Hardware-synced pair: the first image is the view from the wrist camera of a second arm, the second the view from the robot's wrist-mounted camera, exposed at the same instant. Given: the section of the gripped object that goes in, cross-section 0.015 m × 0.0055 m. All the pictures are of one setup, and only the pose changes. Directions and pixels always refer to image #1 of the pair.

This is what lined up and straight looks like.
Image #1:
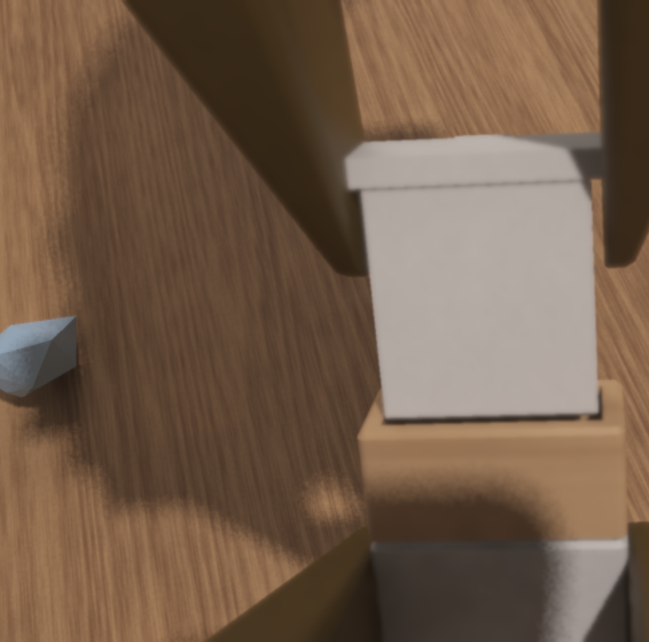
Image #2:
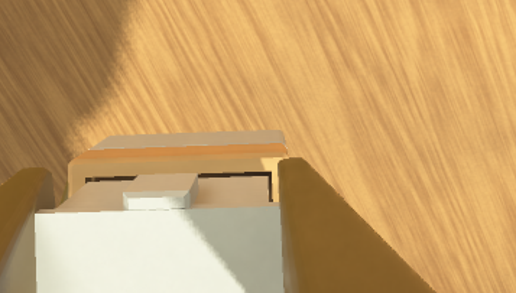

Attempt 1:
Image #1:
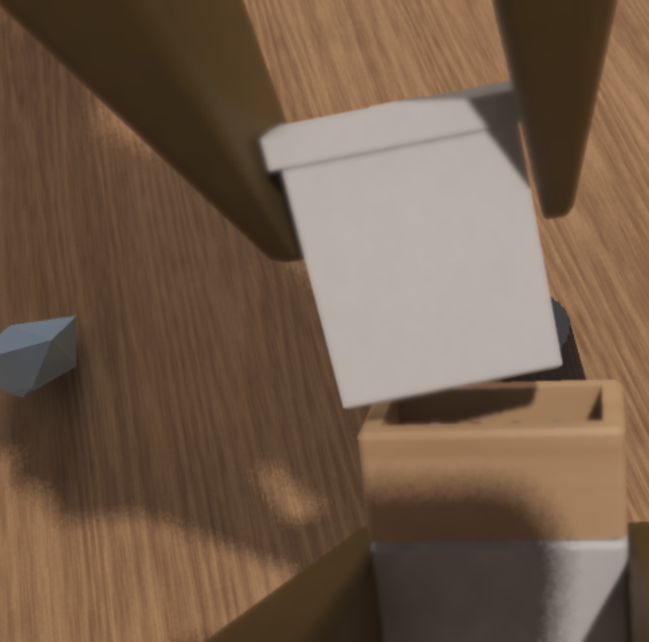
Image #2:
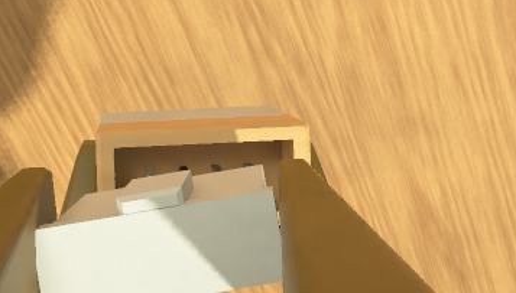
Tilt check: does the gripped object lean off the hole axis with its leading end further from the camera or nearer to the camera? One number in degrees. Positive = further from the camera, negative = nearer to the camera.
-1

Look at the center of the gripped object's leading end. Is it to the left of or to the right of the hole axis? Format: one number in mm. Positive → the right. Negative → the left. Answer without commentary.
-2.7

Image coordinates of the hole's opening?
(494, 404)

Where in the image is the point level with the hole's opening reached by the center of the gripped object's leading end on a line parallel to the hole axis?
(457, 418)

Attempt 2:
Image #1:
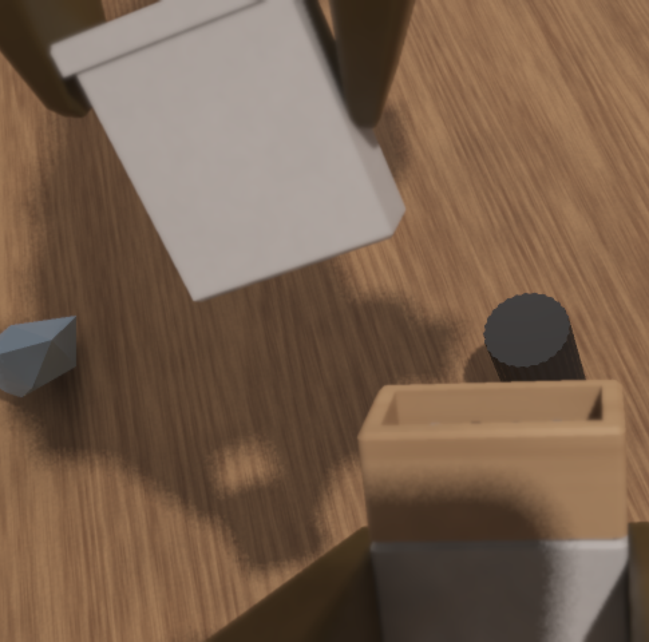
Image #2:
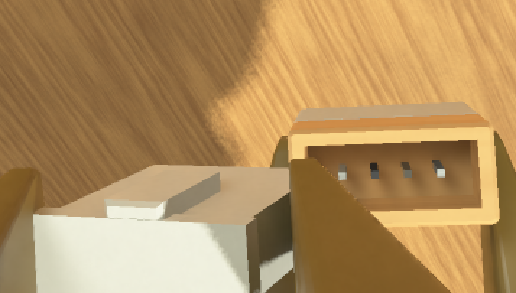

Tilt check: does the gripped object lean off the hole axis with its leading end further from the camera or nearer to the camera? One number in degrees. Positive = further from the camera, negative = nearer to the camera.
0

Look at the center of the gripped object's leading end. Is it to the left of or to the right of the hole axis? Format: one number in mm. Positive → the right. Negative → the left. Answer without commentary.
-12.5

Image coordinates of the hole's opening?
(494, 404)

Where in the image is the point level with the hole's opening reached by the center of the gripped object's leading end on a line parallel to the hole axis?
(322, 407)

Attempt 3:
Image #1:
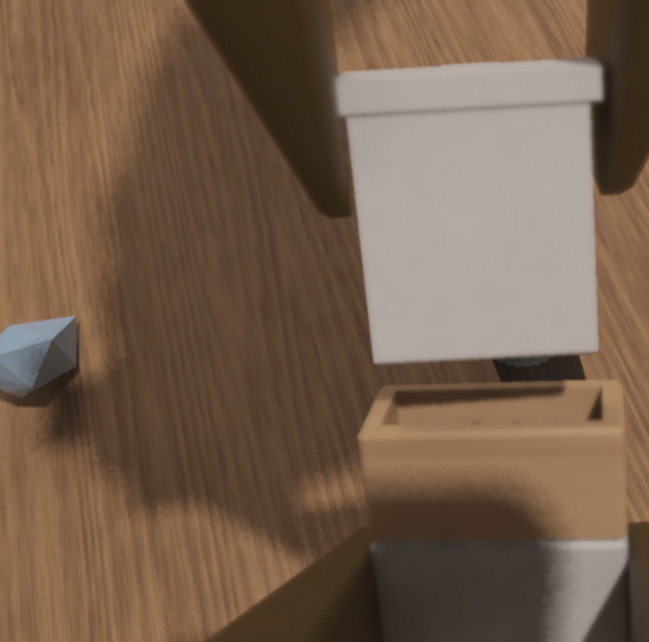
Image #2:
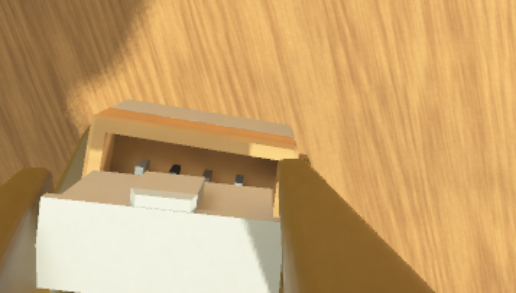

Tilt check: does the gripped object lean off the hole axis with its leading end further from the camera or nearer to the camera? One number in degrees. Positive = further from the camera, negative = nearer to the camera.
0

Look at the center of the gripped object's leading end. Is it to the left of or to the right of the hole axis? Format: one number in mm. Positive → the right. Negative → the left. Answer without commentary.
-0.2

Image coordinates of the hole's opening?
(494, 404)

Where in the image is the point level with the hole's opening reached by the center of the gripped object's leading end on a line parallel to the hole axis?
(492, 416)
